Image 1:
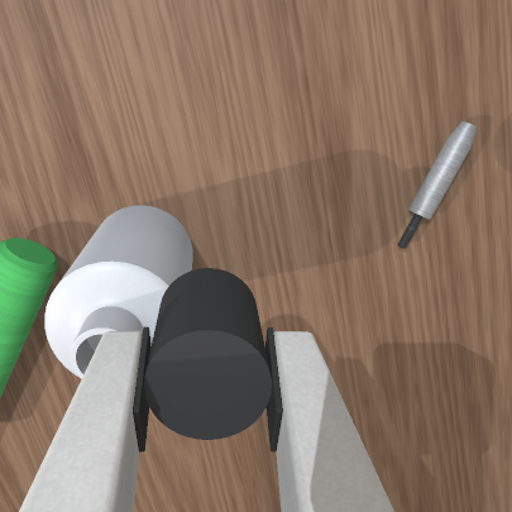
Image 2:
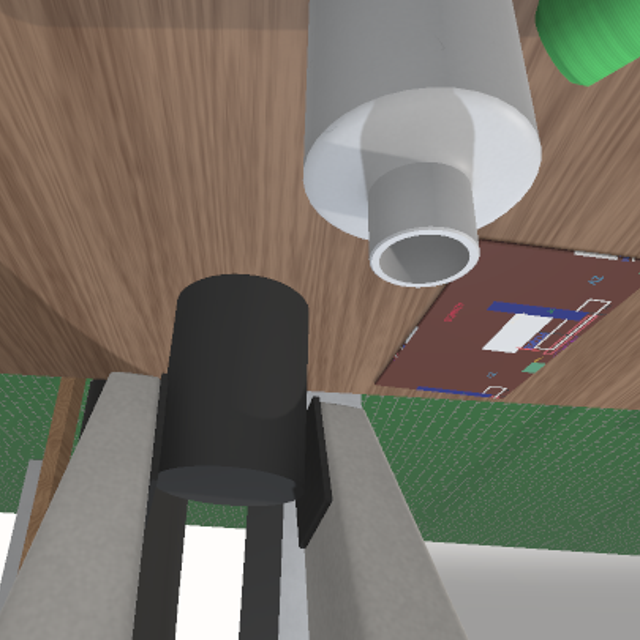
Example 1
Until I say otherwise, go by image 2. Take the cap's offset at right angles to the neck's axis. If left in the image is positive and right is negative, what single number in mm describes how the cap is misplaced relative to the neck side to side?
+29.2 mm

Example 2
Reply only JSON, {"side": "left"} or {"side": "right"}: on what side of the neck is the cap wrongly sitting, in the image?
{"side": "left"}

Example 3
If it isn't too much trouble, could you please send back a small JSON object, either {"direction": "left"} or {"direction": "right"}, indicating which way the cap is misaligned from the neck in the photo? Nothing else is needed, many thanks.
{"direction": "left"}

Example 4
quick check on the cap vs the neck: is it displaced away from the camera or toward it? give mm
away from the camera, 6.2 mm

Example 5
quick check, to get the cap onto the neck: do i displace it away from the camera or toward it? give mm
toward the camera, 6.2 mm
